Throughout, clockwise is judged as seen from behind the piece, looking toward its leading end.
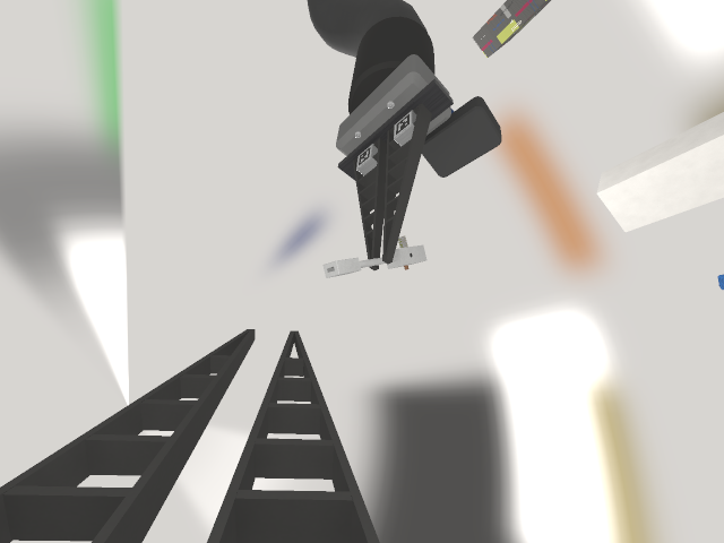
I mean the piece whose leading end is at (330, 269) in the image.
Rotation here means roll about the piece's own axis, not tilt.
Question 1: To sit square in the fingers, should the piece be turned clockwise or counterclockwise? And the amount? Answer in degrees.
Clockwise, 9°

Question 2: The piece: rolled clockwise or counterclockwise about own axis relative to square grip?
Counterclockwise
